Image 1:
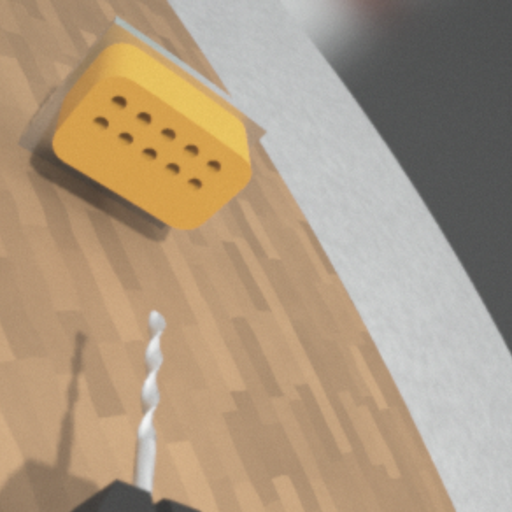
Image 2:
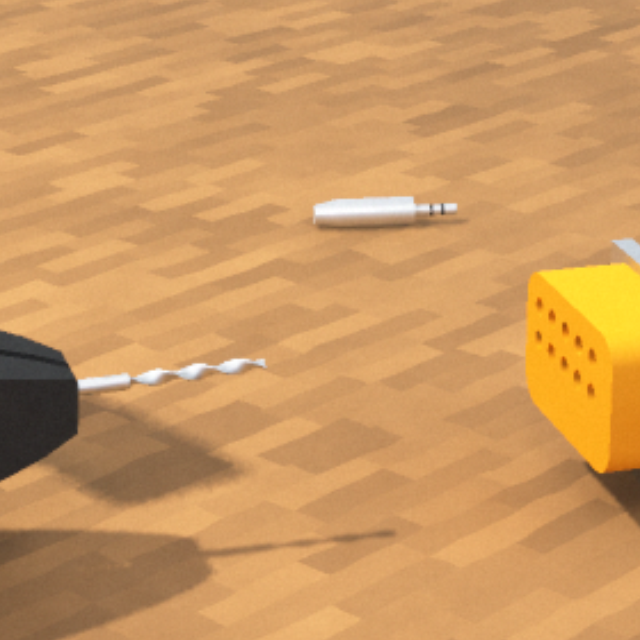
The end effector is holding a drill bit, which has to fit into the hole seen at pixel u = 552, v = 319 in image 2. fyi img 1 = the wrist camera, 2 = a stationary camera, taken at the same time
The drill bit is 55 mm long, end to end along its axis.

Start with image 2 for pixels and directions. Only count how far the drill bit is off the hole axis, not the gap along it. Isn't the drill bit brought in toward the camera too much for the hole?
Yes
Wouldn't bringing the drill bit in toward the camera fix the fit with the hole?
No
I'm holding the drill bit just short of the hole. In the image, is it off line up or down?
down
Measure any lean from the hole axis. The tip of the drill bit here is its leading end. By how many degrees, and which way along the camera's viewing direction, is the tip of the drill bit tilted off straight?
2° toward the camera
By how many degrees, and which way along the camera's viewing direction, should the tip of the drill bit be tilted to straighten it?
2° away from the camera
